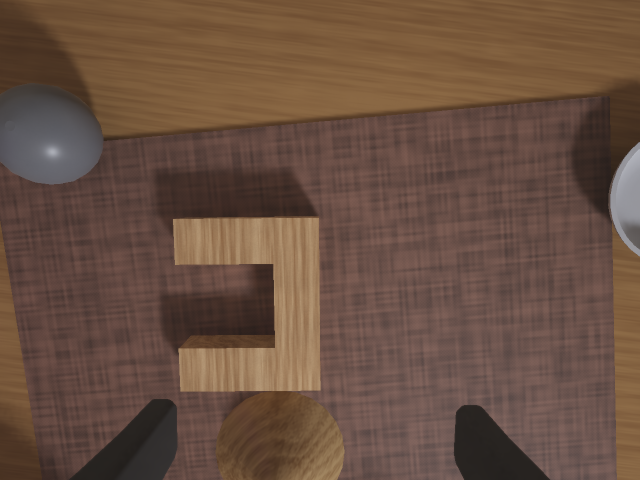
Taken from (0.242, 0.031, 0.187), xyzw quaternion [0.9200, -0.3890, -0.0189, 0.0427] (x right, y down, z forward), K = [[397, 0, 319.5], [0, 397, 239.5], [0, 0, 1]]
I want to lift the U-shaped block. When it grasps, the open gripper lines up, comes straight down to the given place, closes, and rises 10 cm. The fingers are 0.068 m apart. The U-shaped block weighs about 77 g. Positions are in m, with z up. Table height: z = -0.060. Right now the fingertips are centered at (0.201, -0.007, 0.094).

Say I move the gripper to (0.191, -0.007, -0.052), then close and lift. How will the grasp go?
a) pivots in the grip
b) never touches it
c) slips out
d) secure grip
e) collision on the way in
d

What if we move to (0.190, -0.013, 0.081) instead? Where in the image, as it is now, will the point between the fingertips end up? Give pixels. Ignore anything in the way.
(306, 444)

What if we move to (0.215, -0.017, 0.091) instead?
(384, 415)

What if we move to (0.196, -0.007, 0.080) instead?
(304, 414)

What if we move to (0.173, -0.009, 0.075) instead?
(255, 464)

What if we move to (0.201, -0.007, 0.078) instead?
(316, 397)
